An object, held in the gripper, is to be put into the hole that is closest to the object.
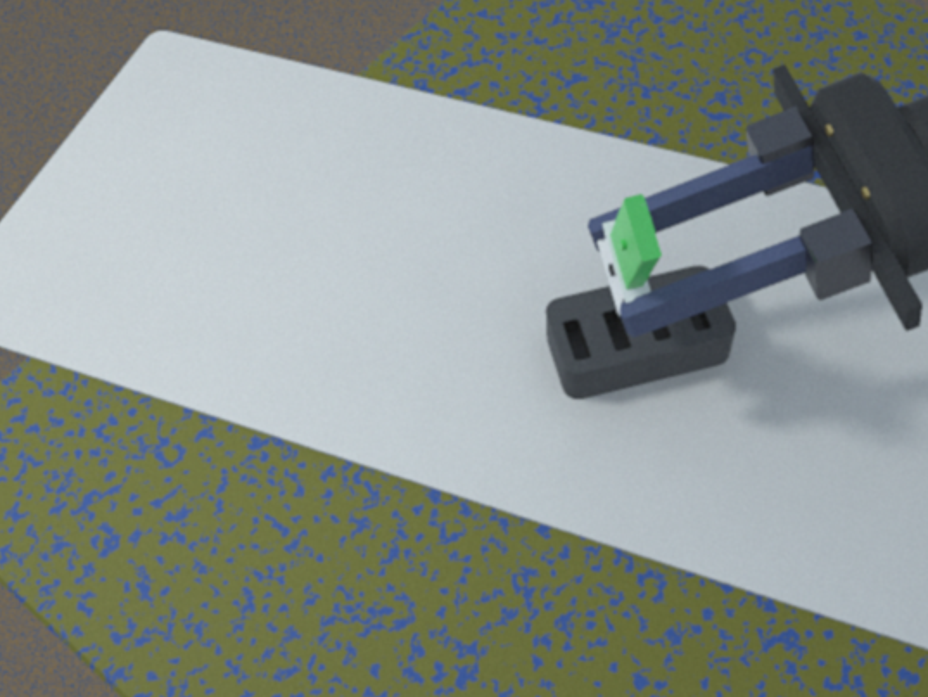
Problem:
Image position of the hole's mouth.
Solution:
(616, 329)
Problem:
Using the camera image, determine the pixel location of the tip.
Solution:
(616, 280)
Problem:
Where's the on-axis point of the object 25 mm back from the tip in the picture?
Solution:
(624, 264)
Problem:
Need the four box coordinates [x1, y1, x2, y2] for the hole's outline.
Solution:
[601, 308, 632, 351]
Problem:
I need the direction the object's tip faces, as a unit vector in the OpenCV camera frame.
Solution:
[-0.04, 0.20, 0.98]
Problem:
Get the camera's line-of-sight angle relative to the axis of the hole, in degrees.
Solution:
33.2°
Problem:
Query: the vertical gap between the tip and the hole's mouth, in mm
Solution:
31.7 mm
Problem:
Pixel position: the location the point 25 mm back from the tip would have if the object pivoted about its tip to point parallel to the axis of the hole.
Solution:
(619, 244)
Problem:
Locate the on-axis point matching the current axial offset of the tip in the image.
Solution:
(619, 289)
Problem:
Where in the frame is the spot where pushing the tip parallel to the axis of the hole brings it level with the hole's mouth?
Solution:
(614, 321)
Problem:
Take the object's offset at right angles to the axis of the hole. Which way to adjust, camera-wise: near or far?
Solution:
Near.
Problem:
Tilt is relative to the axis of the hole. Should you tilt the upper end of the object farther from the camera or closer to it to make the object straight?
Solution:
farther
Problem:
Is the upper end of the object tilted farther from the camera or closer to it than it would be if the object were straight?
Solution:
closer
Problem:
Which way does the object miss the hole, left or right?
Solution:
left
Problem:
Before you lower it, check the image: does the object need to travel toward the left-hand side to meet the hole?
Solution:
No
